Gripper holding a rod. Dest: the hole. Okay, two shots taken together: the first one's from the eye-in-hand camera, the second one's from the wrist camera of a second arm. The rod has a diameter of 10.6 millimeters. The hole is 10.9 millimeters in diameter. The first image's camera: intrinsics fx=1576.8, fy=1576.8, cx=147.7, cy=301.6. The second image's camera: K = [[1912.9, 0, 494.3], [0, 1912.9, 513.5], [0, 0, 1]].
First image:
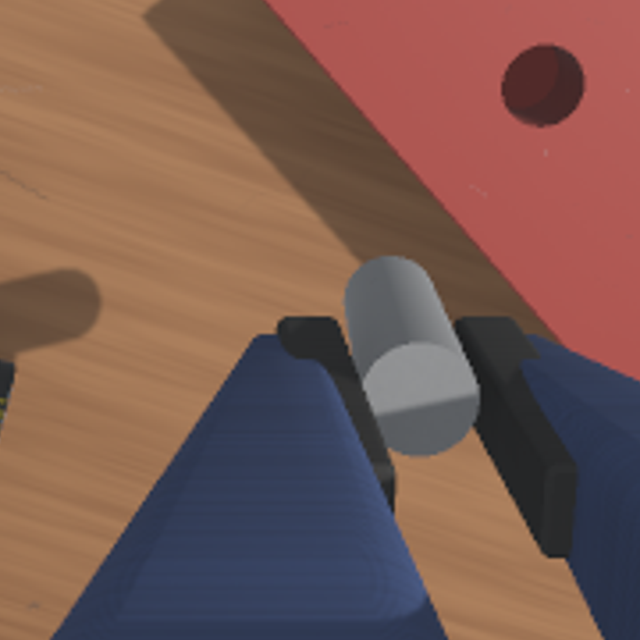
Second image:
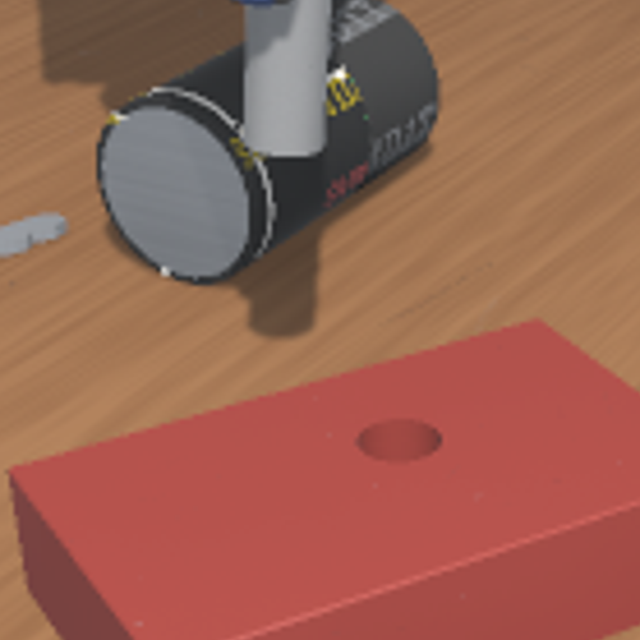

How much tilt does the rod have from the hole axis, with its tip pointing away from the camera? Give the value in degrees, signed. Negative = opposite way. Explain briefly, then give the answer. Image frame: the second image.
If it were straight, the rod would be seen about 68° from end-on
It's seen about 72° from end-on
Its rear end leans 72 - 68 = 4° away from the camera, so its tip points toward the camera
=> -4

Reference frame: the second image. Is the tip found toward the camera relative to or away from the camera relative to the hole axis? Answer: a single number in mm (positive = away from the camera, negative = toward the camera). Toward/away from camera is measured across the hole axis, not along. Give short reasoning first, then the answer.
The second image: tip at (283, 143), hole at (399, 440)
The first image: tip at (389, 300), hole at (543, 86)
Let g be the gap along the axis, d the offset away from the second image's camera, and s the offset to the right in the second image
s ≈ -13.1 mm
In the second image it looks 39.6 mm out along the axis: 0.86 g + 0.51 d + 0.02 s = 39.6
In the first image it looks -0.4 mm out along the axis: 0.28 g - 0.64 d - 0.71 s = -0.4
Solving: g = 29.7 mm, d = 28.1 mm
=> 28.1

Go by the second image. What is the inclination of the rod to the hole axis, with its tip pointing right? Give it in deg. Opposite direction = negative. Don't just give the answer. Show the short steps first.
Tip at (283, 143)
10 mm back along its center line: (286, 68)
If it were straight, that would be at (278, 70)
The difference has a component of 8.1 px right
At about 7.78 px/mm, that's 8.1 / 7.78 = 1.0 mm
Its rear end leans asin(1.0 / 10) = 6° that way, so its tip points left
=> -6
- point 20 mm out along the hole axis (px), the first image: (583, 112)
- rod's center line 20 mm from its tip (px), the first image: (401, 340)
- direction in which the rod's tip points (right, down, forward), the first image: [0.09, -0.21, 0.97]
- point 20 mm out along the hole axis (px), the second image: (394, 300)
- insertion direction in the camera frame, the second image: [0.00, 0.84, 0.55]
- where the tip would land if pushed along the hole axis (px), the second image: (296, 342)
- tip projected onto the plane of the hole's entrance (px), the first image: (357, 237)
